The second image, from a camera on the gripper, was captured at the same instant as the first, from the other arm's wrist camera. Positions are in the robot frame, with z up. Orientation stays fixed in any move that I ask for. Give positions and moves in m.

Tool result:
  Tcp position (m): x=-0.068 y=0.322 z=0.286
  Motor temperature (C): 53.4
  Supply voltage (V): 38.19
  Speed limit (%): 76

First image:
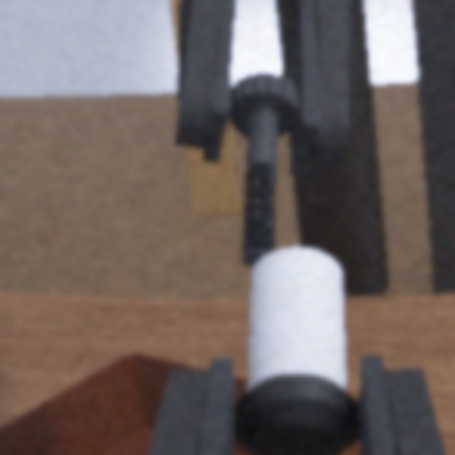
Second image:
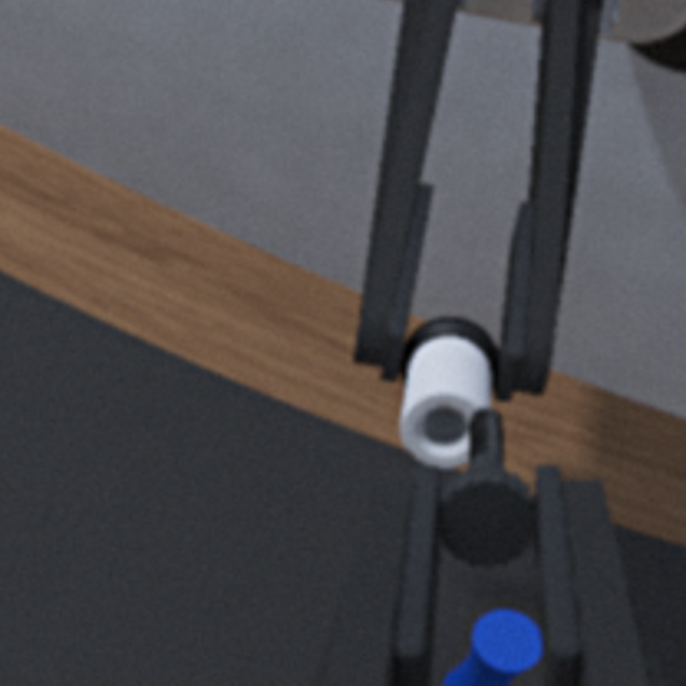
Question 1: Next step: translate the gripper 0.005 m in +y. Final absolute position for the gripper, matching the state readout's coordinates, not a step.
x=-0.068 y=0.327 z=0.286
